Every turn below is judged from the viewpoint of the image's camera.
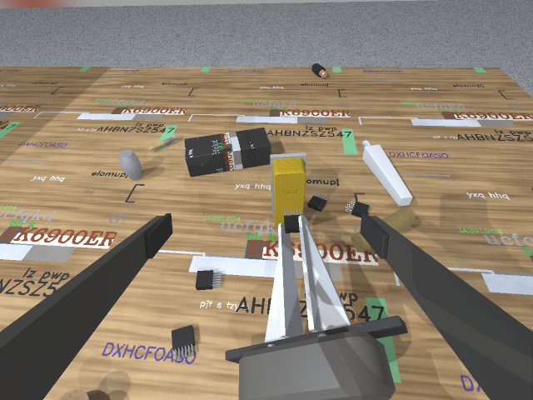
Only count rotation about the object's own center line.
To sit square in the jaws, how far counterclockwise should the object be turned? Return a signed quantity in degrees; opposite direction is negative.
30

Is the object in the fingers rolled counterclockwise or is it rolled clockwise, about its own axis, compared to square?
Clockwise
